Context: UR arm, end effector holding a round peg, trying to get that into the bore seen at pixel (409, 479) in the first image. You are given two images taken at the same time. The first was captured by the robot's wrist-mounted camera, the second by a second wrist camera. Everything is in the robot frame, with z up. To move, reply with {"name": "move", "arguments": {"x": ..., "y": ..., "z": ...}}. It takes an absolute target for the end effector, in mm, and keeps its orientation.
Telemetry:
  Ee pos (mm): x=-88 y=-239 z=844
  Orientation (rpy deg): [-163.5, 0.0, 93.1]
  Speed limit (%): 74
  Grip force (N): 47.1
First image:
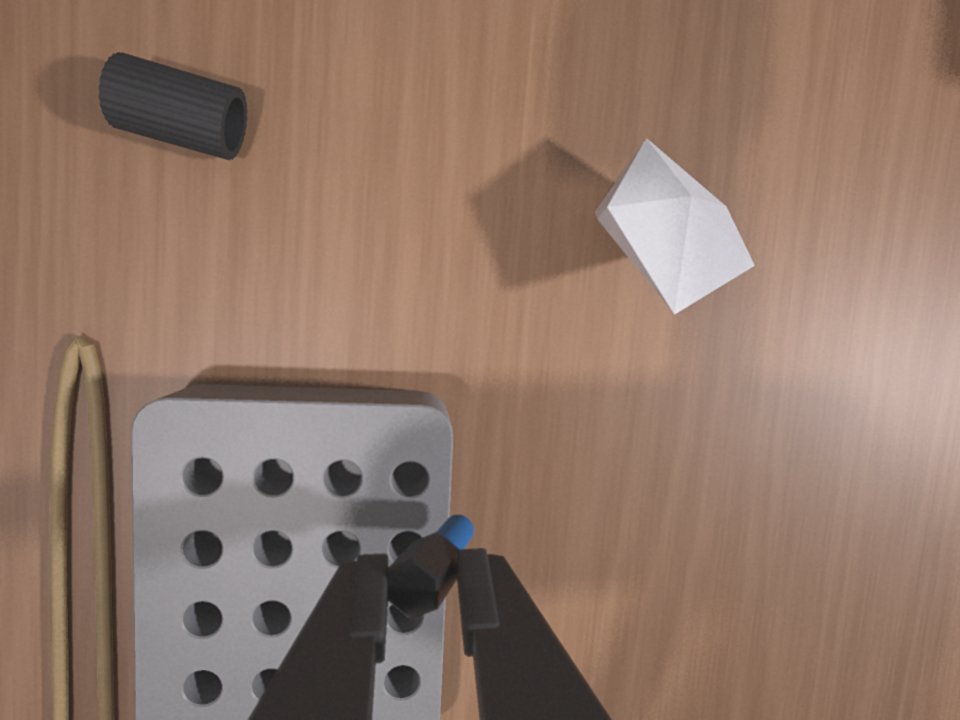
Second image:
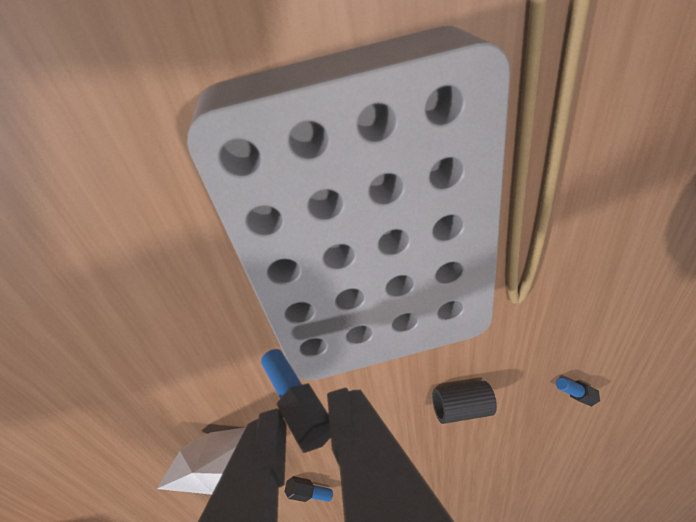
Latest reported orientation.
[-163.5, 0.0, 93.1]
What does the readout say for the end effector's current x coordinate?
-88 mm
